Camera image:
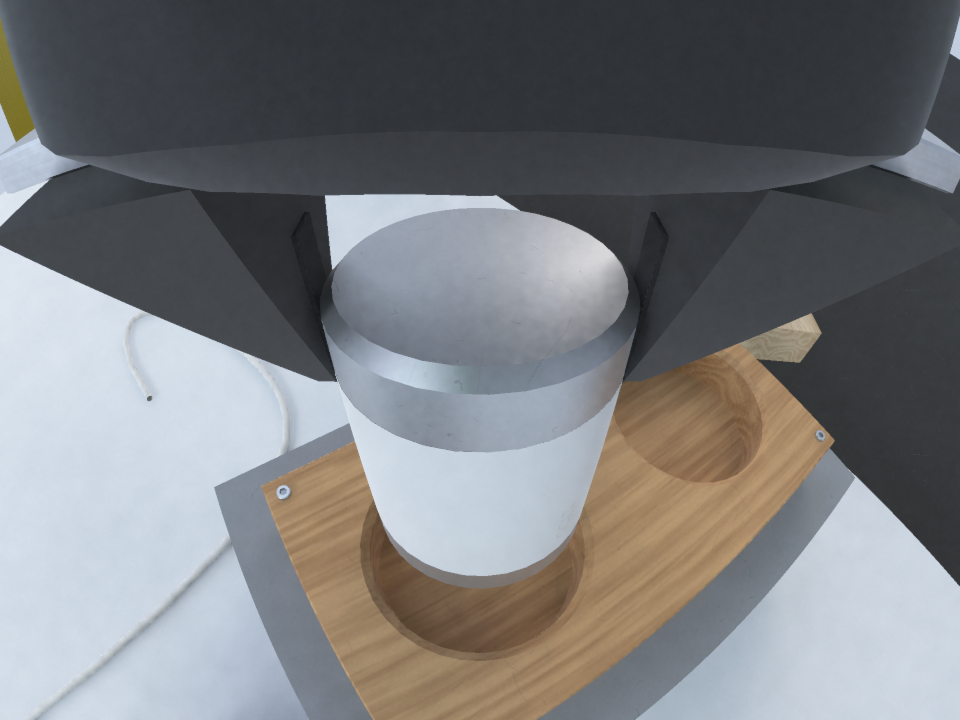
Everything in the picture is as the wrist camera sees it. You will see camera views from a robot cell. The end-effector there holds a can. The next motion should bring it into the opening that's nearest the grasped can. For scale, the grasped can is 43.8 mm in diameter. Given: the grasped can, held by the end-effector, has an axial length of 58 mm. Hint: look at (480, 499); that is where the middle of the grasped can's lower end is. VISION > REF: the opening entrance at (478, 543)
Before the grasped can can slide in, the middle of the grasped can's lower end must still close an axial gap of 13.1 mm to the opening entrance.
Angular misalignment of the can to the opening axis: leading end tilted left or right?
right

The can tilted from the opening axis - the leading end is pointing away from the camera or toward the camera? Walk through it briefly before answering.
Leading end at (480, 499)
50 mm back along its center line: (480, 313)
If it were straight, that would be at (492, 355)
The difference has a component of 44.2 px away from the camera
At about 5.42 px/mm, that's 44.2 / 5.42 = 8.2 mm
Its top leans asin(8.2 / 50) = 9° that way, so its leading end points toward the camera
Answer: toward

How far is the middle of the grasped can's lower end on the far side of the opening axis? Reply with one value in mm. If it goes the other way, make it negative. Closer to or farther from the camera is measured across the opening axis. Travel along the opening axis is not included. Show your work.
Leading end at (480, 499), opening at (478, 543)
Gap along the axis ≈ 13.1 mm
Pushed straight in, it lands at (478, 518)
Its miss has a component of 24.8 px away from the camera
Scale that way ≈ 3.85 px/mm
Offset = 24.8 / 3.85 = 6.4 mm
Answer: +6.4

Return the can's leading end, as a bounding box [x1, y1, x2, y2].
[390, 431, 569, 582]

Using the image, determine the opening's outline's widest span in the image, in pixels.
218 px

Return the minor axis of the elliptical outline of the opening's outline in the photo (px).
203 px

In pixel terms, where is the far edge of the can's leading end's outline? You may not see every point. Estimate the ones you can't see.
(486, 431)

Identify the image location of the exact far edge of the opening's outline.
(486, 448)

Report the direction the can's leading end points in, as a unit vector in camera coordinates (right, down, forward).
[0.00, 0.75, 0.67]

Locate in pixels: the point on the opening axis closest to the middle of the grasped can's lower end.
(479, 526)

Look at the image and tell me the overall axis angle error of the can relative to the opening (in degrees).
10°
